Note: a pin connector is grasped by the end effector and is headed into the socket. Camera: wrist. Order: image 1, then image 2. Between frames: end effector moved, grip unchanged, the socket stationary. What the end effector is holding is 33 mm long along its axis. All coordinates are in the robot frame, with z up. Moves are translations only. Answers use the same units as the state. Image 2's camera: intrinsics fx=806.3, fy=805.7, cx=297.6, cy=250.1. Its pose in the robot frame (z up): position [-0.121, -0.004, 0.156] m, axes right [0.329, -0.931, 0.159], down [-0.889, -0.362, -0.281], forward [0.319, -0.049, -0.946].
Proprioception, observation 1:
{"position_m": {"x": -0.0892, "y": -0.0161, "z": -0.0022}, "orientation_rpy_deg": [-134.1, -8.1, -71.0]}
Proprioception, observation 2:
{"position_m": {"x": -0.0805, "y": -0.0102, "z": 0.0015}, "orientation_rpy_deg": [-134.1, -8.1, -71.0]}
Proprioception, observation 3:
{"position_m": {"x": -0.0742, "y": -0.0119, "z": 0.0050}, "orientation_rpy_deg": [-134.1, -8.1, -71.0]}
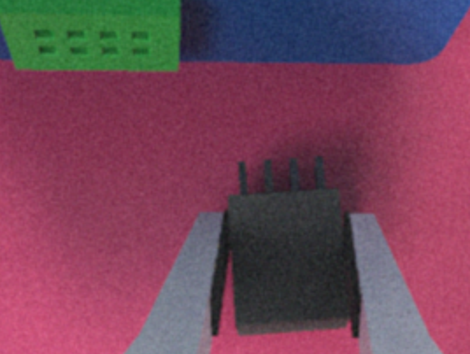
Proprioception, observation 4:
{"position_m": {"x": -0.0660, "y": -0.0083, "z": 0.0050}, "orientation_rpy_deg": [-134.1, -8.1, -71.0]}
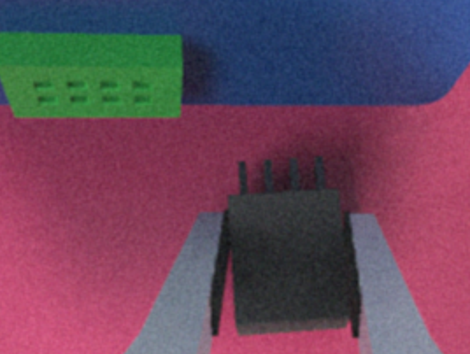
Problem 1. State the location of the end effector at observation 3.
{"x": -0.0742, "y": -0.0119, "z": 0.0050}
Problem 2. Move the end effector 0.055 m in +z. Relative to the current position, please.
{"x": 0.0000, "y": 0.0000, "z": 0.0550}
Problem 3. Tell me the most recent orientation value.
[-134.1, -8.1, -71.0]
